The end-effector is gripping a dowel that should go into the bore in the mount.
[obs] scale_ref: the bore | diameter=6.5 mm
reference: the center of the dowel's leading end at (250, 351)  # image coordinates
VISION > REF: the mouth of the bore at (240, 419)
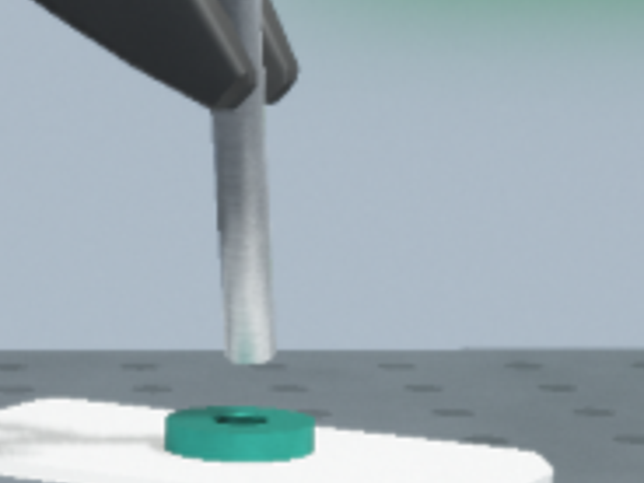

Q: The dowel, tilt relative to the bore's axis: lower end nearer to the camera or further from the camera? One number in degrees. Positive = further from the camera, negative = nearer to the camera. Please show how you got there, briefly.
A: If it were straight, the dowel would be seen about 81° from end-on
It's seen about 60° from end-on
Its upper end leans 81 - 60 = 21° nearer to the camera, so its lower end points further from the camera
Answer: 21

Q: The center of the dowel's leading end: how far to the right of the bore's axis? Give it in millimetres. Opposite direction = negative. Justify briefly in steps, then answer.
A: Lower end at (250, 351), bore at (240, 419)
Gap along the axis ≈ 7.4 mm
Pushed straight in, it lands at (249, 415)
Its miss has a component of 9.0 px to the right
Scale that way ≈ 8.7 px/mm
Offset = 9.0 / 8.7 = 1.0 mm
Answer: 1.0

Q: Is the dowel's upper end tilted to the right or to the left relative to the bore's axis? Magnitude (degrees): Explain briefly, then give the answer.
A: Lower end at (250, 351)
30 mm back along its center line: (237, 107)
If it were straight, that would be at (258, 82)
The difference has a component of 19.3 px to the left
At about 9.17 px/mm, that's 19.3 / 9.17 = 2.1 mm
Its upper end leans asin(2.1 / 30) = 4° that way, so its lower end points to the right
Answer: 4° left

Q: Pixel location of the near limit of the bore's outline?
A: (239, 424)

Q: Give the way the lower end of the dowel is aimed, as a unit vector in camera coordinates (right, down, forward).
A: [0.08, 0.79, 0.61]

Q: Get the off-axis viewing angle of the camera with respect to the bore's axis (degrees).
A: 80

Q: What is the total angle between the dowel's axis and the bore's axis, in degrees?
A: 22
